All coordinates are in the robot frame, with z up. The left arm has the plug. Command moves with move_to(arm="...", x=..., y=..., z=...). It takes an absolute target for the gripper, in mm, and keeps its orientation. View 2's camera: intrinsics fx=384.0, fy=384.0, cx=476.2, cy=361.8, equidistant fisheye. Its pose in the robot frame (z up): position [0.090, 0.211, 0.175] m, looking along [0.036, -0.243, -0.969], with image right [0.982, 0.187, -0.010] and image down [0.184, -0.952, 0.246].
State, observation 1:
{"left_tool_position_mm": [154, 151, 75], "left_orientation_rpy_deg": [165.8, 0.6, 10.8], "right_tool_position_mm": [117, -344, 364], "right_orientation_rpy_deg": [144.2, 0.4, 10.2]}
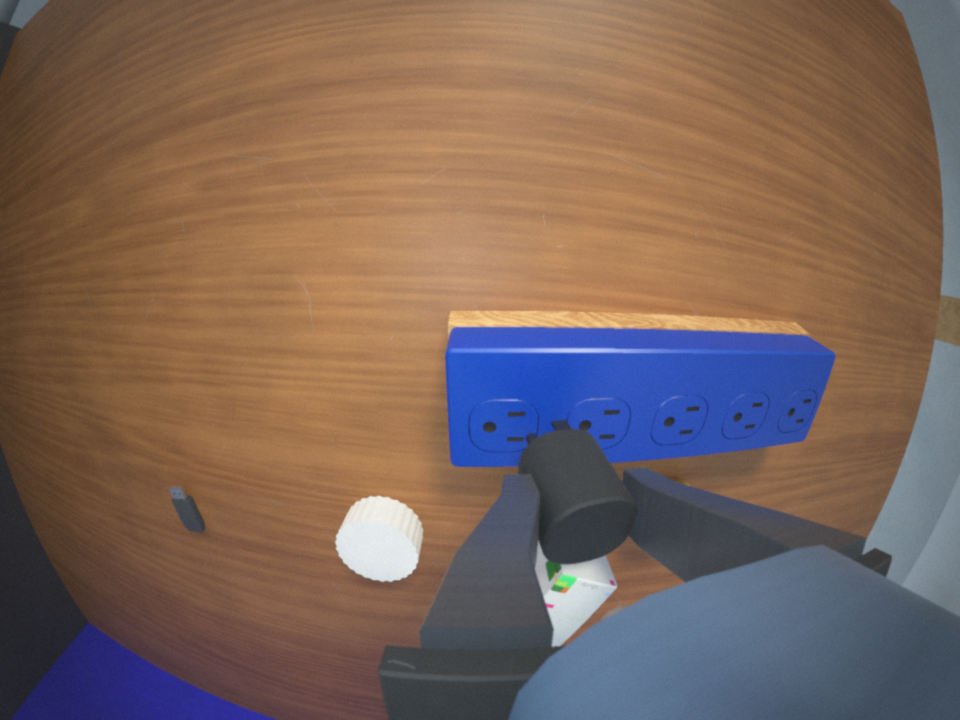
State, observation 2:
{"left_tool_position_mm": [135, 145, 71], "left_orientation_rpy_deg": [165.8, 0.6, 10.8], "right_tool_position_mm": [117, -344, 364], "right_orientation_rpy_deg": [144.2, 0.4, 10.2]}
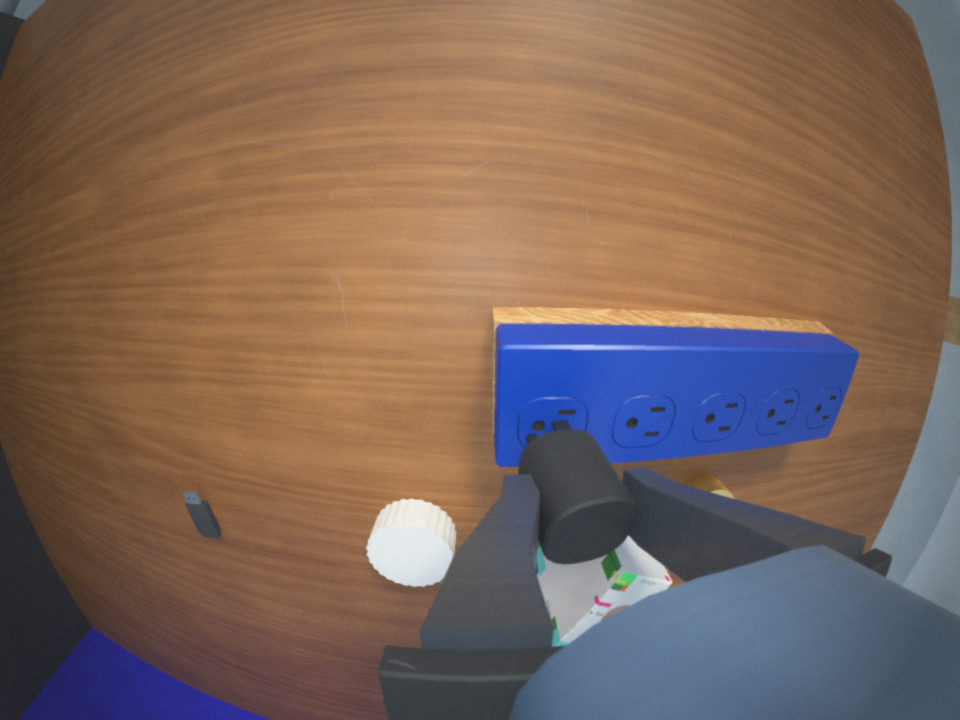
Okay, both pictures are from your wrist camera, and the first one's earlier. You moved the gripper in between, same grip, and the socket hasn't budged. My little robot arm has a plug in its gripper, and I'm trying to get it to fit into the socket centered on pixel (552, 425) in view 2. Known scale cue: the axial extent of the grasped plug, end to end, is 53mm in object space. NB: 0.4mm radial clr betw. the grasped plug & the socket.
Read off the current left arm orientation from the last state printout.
[165.8, 0.6, 10.8]

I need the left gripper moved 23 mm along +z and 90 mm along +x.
move_to(arm="left", x=225, y=145, z=94)

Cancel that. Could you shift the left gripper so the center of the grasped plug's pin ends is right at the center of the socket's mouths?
move_to(arm="left", x=138, y=149, z=69)
